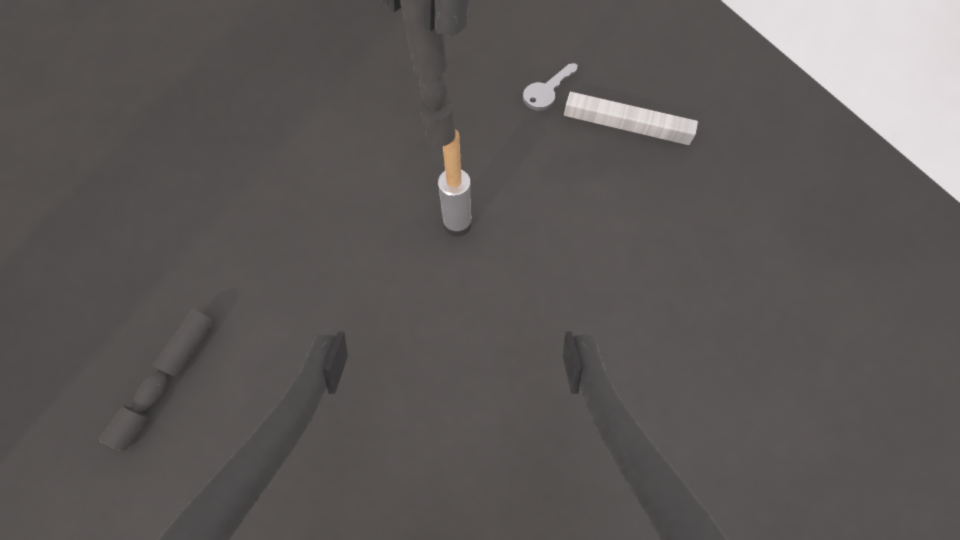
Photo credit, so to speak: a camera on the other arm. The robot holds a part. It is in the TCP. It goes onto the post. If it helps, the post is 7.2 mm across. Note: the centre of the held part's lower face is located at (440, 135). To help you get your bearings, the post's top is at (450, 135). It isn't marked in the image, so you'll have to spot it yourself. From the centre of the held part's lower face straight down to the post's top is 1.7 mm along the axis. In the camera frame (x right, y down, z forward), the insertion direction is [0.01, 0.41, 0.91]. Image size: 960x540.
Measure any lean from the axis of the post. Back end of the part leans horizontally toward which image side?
Left
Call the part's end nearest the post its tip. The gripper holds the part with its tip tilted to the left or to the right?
The tip is tilted to the right.
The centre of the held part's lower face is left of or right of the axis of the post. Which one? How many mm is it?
Left, 3.9 mm
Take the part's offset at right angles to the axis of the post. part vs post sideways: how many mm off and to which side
3.9 mm, left
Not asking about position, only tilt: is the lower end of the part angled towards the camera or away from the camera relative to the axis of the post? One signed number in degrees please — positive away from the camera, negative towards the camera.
-1.5
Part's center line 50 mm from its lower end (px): (424, 31)
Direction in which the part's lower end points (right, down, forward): [0.04, 0.43, 0.90]
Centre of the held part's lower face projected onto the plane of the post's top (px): (441, 137)
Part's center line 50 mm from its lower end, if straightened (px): (429, 34)
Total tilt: 2.3°
